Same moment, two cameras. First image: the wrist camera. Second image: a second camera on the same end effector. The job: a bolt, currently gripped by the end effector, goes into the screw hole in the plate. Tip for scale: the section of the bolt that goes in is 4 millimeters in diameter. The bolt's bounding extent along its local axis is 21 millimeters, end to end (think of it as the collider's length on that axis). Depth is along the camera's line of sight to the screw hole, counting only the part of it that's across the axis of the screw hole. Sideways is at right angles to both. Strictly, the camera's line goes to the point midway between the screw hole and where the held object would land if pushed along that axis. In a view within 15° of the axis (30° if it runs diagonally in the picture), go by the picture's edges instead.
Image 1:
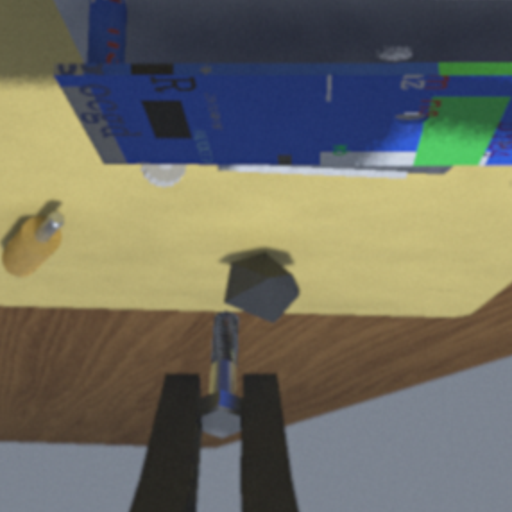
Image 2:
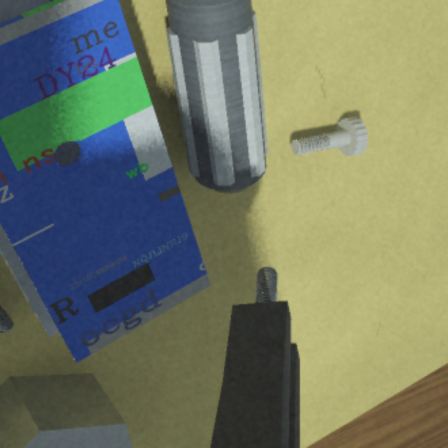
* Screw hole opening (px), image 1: (410, 123)
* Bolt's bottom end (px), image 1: (226, 319)
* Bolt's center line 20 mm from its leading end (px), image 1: (221, 416)
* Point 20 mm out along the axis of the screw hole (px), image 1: (412, 261)
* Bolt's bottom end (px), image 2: (267, 273)
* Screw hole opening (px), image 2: (69, 156)
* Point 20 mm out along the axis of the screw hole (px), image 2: (117, 211)
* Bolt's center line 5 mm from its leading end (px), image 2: (266, 291)
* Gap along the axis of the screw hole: 24 mm
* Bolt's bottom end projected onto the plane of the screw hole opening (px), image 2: (206, 212)
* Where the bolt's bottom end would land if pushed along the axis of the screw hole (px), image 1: (229, 173)
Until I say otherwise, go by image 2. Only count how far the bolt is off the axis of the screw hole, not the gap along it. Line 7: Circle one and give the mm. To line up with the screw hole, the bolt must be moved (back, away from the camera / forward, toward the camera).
Forward, toward the camera, 33 mm
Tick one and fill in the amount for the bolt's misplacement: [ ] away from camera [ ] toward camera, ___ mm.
Away from camera, 33 mm
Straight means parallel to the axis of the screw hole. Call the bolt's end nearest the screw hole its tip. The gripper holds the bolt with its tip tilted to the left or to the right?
The tip is tilted to the right.
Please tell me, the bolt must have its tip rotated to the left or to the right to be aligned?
To the left.
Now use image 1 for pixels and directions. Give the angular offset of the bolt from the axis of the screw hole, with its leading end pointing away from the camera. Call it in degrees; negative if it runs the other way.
+35
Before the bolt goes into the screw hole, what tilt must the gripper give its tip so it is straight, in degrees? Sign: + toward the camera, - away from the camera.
+35°
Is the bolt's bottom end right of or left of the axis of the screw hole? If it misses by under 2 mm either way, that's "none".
Left
